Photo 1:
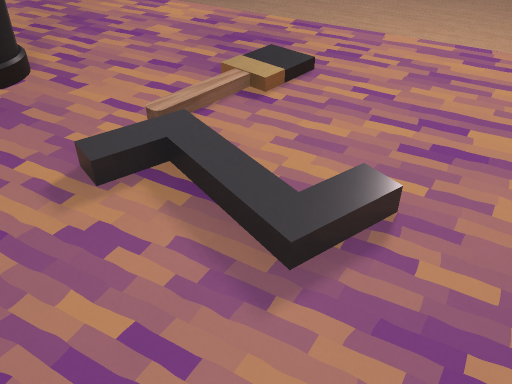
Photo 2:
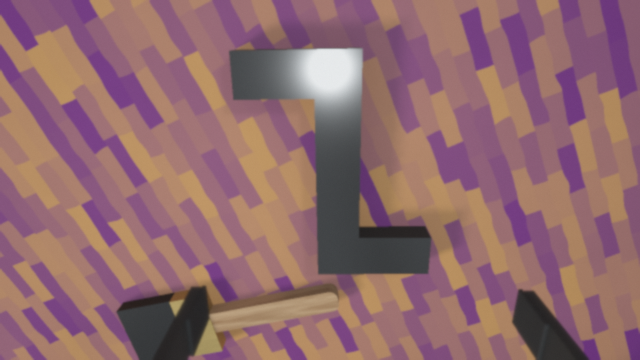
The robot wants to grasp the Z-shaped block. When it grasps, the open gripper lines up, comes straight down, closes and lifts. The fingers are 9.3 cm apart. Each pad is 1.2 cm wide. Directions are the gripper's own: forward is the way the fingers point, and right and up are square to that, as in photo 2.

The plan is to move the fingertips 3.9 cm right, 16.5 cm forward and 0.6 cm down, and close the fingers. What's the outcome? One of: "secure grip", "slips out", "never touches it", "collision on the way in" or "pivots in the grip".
collision on the way in
